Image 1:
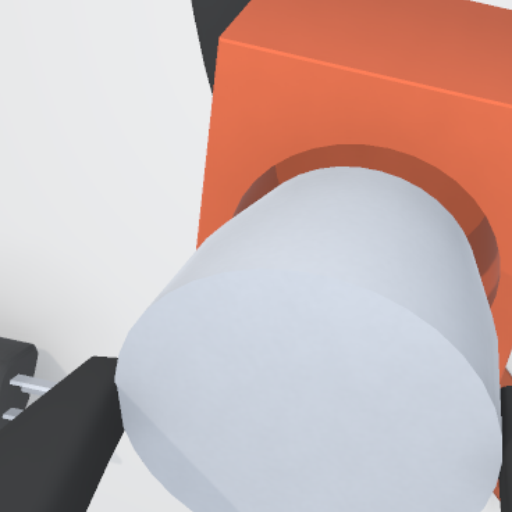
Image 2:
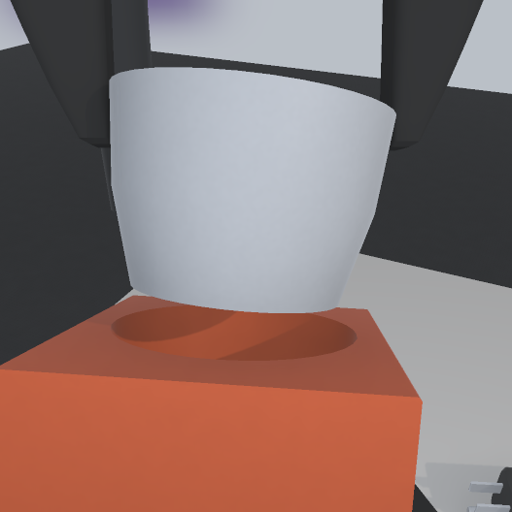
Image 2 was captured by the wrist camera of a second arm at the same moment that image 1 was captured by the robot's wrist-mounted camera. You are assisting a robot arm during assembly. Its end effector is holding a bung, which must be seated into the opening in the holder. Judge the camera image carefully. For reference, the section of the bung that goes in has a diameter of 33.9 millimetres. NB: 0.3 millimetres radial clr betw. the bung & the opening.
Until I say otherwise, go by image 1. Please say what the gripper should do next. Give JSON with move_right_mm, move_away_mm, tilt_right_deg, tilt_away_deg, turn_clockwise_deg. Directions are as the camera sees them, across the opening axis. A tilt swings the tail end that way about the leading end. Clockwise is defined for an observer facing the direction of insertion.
{"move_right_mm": 0.3, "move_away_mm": 3.6, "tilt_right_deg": 3, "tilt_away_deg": -1, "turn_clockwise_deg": 0}
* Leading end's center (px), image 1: [358, 269]
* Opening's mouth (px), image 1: [362, 264]
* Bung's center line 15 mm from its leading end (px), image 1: [327, 358]
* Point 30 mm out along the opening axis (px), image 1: [314, 459]
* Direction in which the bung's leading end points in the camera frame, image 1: [0.17, -0.44, 0.88]
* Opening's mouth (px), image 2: [235, 326]
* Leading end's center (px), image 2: [236, 291]
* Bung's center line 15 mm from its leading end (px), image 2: [247, 179]
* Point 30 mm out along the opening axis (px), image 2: [244, 109]
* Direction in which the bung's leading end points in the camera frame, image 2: [-0.11, 0.98, 0.15]
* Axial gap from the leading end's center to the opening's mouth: 5.7 mm
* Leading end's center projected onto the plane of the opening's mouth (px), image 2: [234, 332]
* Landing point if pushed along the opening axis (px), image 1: [365, 241]
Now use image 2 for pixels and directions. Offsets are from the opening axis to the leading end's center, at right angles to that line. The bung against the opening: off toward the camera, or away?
toward the camera
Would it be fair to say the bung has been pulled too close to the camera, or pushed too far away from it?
pulled
